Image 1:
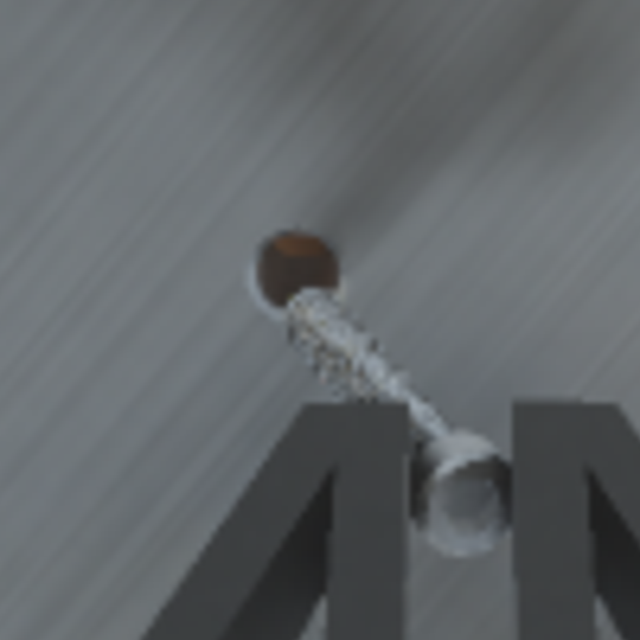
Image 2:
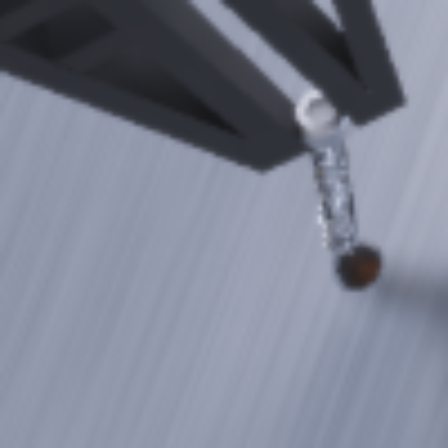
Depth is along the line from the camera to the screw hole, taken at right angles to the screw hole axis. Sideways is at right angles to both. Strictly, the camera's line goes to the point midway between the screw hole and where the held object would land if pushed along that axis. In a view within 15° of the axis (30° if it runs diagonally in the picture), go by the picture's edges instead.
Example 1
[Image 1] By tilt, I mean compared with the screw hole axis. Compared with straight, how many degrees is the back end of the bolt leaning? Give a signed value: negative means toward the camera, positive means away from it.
-2°
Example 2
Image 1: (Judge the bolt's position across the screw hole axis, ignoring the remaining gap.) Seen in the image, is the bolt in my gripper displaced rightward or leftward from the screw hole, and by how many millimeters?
Rightward, 1 mm
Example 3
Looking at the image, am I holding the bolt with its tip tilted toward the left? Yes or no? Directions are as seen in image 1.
Yes
